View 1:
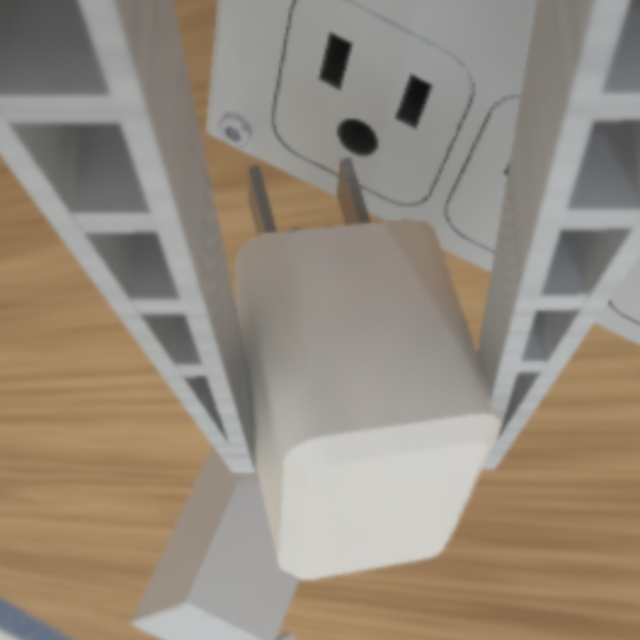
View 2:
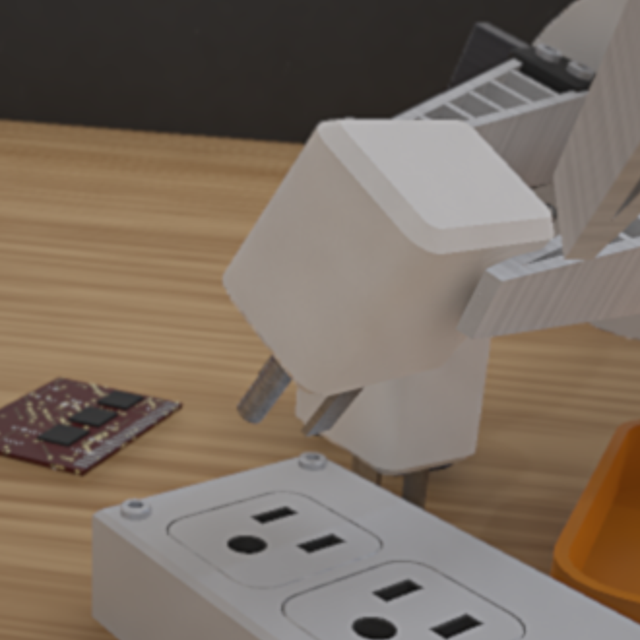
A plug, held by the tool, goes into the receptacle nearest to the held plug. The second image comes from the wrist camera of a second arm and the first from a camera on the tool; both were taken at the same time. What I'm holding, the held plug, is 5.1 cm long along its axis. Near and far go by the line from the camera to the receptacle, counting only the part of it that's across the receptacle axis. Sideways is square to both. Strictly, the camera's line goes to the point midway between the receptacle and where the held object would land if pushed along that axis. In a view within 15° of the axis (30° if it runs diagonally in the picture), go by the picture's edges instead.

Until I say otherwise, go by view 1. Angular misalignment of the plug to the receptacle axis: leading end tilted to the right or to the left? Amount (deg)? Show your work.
Leading end at [297, 207]
50 mm back along its center line: [381, 510]
If it were straight, that would be at [159, 501]
The difference has a component of 200.4 px to the right
At about 7.99 px/mm, that's 200.4 / 7.99 = 25.1 mm
Its tail end leans asin(25.1 / 50) = 30° that way, so its leading end points to the left
Answer: 30° left

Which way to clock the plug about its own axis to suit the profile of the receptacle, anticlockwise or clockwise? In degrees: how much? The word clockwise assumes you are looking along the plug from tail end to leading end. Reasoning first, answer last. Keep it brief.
Across its leading end, its midline runs from [248, 211] to [344, 203]
Matched to the receptacle, that would run from [249, 206] to [343, 208]
So it's rolled about 8° anticlockwise
Answer: 8° clockwise

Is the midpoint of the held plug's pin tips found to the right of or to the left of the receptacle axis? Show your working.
Leading end at [297, 207], receptacle at [366, 109]
Gap along the axis ≈ 22.4 mm
Pushed straight in, it lands at [348, 98]
Its miss has a component of 21.0 px to the left
Scale that way ≈ 6.81 px/mm
Offset = 21.0 / 6.81 = 3.1 mm
Answer: left
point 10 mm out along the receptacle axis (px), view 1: [344, 156]
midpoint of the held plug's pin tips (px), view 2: [272, 408]
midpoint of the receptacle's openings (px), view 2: [274, 536]
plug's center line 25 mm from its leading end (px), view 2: [351, 302]
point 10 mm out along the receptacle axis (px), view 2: [277, 483]
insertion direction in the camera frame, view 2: [-0.05, 0.92, 0.39]
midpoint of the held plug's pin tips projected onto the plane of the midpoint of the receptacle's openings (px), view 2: [264, 528]

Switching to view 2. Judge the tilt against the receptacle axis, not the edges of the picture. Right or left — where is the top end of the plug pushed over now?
It is pushed over to the right.

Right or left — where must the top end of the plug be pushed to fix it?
It must be pushed to the left.
